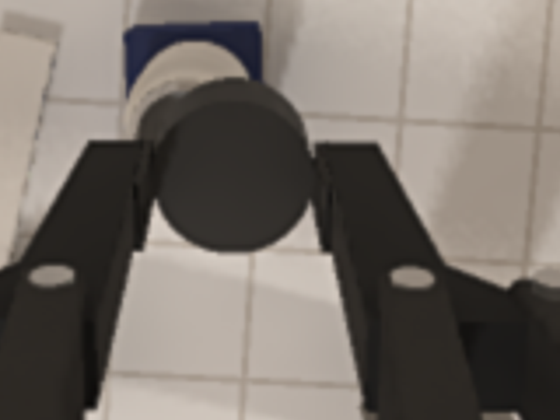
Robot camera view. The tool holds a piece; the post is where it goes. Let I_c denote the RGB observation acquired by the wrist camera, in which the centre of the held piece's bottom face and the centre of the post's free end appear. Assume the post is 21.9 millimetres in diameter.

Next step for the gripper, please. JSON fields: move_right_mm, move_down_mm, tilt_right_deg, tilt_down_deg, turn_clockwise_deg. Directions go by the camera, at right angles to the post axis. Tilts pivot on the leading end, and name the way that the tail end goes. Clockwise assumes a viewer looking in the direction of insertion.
{"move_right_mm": -8.2, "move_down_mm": 0.0, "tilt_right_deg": 1, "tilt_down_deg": -8, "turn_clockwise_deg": 0}
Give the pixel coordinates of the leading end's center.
x=233, y=149
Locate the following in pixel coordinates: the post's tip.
x=186, y=140
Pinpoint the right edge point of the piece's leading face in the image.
x=308, y=149
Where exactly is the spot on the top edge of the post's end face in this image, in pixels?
x=186, y=81
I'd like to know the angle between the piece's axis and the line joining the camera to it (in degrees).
19°
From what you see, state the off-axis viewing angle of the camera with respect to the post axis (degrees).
11°
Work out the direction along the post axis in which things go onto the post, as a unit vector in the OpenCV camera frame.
[-0.02, -0.11, 0.99]
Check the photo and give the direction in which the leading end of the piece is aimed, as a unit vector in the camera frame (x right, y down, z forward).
[-0.01, -0.24, 0.97]
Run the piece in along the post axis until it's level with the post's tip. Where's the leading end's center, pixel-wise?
x=232, y=140
